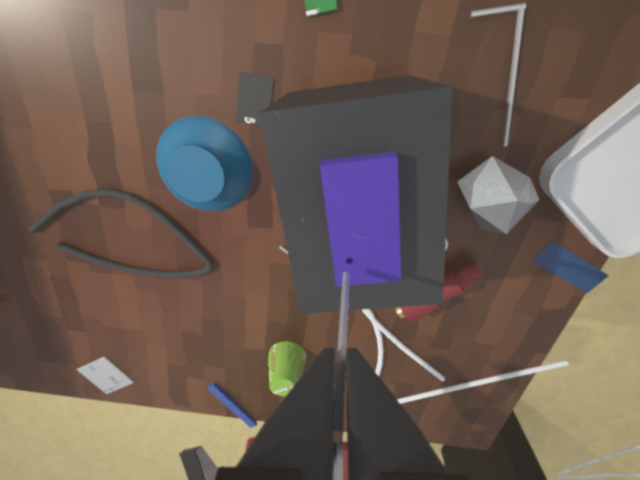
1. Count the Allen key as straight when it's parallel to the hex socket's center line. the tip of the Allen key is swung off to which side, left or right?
right
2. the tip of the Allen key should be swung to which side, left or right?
left
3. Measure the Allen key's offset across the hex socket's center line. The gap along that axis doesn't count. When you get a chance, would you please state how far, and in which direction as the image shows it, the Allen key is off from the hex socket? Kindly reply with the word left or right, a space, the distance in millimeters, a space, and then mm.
left 2 mm
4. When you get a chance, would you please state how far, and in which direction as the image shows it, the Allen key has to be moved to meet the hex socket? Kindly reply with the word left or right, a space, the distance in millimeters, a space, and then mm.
right 2 mm
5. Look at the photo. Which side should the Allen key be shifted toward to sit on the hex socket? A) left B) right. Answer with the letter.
B
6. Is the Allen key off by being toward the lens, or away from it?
Away from the lens, 2 mm.
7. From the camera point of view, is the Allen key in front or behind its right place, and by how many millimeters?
Behind, 2 mm
